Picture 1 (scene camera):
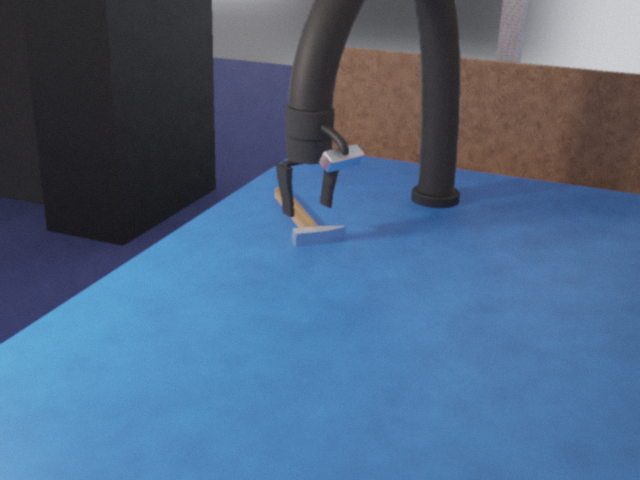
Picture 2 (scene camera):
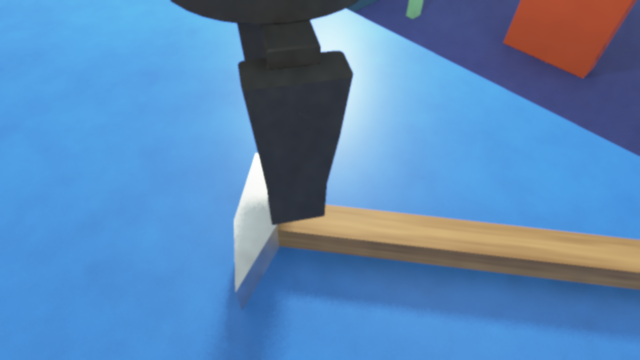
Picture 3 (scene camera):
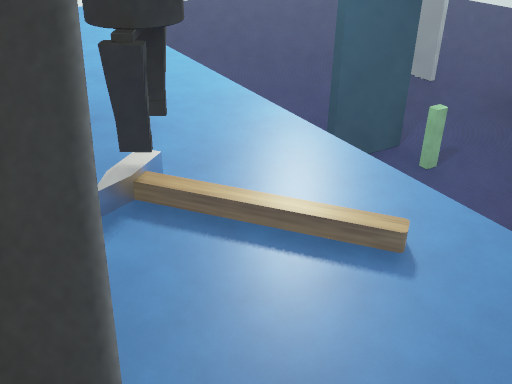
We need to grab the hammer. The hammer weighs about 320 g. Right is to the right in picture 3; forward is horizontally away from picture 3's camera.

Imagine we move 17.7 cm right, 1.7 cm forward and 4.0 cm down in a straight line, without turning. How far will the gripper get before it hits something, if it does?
All the way
